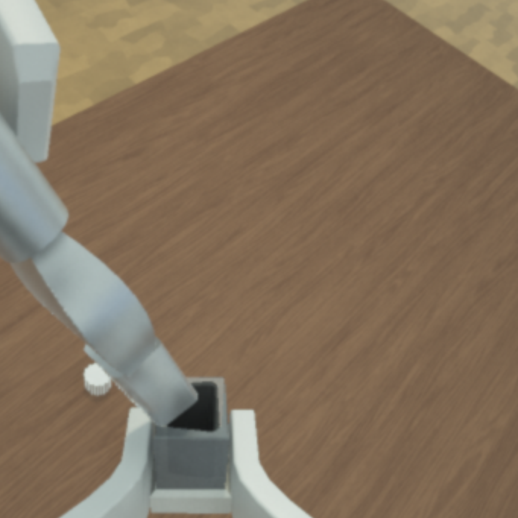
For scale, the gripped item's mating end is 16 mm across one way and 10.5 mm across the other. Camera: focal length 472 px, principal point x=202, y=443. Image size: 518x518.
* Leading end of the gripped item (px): x=162, y=397
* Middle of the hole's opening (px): x=191, y=404
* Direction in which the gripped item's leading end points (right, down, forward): [0.37, 0.46, 0.81]
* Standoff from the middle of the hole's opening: 2.6 mm
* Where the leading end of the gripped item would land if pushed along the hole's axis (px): x=162, y=406

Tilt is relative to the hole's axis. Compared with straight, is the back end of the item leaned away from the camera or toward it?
Toward the camera

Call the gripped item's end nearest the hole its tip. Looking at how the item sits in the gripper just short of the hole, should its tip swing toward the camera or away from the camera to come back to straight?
Its tip should swing 15° toward the camera.

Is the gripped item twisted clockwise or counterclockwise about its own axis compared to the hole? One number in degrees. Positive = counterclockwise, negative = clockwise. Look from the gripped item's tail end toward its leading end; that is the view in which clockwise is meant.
+37

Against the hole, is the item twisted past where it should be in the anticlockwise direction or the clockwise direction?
anticlockwise
